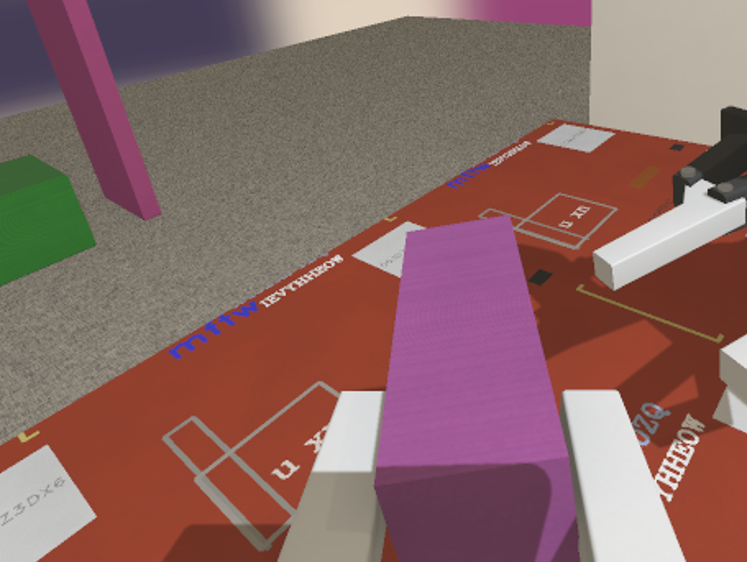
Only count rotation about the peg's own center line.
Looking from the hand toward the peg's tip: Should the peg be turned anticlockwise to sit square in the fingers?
no

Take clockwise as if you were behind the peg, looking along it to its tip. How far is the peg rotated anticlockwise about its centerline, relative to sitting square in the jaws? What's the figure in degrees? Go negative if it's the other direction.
9

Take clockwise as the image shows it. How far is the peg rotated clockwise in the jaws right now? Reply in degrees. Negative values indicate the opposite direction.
-9

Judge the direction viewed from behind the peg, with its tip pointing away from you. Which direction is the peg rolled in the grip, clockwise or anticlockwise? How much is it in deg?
anticlockwise, 9°
